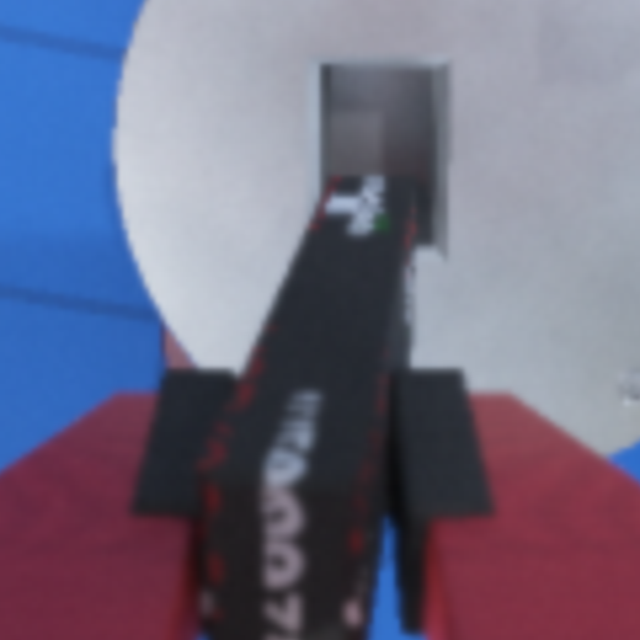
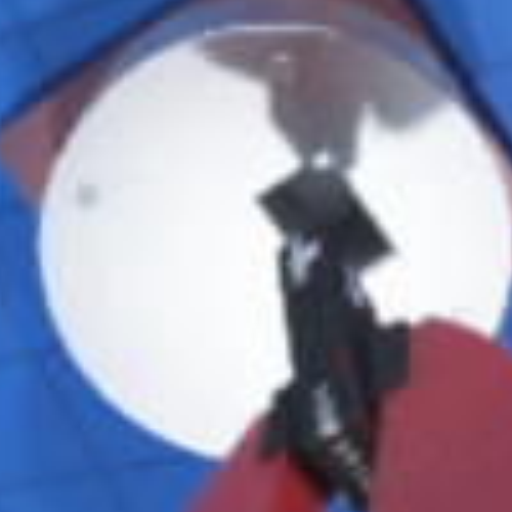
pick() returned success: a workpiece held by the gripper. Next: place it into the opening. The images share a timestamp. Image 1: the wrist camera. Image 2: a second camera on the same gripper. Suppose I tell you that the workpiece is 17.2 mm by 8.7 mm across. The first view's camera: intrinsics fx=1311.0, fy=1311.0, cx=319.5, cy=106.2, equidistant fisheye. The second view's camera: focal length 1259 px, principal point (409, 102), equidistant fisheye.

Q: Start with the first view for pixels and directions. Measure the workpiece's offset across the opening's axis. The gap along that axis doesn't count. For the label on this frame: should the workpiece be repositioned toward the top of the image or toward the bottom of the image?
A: Top
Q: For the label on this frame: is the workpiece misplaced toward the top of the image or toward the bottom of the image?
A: Bottom
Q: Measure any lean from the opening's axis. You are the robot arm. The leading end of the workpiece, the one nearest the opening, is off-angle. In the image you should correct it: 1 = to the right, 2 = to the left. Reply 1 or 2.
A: 2
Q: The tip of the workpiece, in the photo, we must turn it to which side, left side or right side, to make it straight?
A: left
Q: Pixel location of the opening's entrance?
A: (378, 160)
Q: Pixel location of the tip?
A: (373, 255)
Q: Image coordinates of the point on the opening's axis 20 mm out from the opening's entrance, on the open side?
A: (376, 203)
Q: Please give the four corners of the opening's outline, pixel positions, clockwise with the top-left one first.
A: (318, 66), (440, 68), (436, 251), (318, 249)
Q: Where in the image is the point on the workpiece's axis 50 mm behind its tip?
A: (314, 479)
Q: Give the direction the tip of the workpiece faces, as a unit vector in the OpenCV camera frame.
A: [0.12, -0.19, 0.97]
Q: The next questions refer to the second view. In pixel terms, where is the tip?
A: (324, 274)
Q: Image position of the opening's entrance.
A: (327, 226)
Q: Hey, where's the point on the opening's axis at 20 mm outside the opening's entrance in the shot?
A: (332, 268)
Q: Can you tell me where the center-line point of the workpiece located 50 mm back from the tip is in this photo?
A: (357, 416)
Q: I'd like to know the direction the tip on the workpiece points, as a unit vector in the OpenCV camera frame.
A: [-0.15, -0.24, 0.96]
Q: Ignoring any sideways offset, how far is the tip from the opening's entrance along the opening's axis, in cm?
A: Hard to tell from this far: about 1.60 to 3.30 cm. A closer look would settle it.
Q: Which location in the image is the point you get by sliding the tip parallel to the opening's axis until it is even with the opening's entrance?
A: (318, 212)
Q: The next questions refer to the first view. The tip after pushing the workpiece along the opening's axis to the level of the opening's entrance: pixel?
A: (377, 185)
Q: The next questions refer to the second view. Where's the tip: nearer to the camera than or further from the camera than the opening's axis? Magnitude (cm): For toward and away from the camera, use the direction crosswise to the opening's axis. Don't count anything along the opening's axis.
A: nearer, 0.28 cm
